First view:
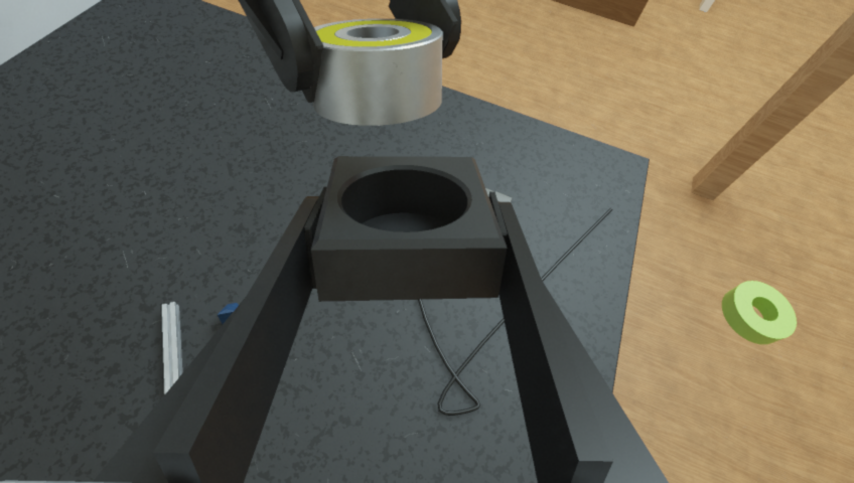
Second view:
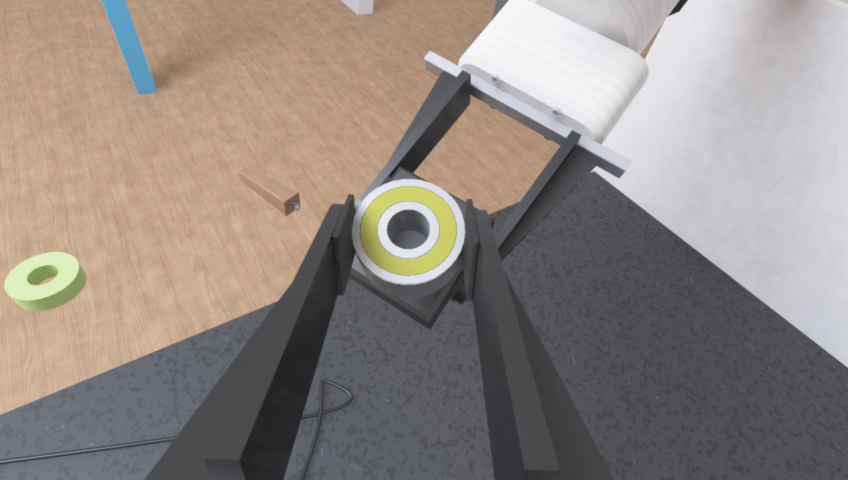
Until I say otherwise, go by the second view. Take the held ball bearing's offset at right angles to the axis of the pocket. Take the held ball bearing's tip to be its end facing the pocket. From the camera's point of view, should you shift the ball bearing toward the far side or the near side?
The far side
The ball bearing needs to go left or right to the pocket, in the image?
Right
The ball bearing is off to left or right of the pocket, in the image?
Left
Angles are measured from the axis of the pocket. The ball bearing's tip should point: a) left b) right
b
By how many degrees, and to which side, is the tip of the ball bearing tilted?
3.0° to the left
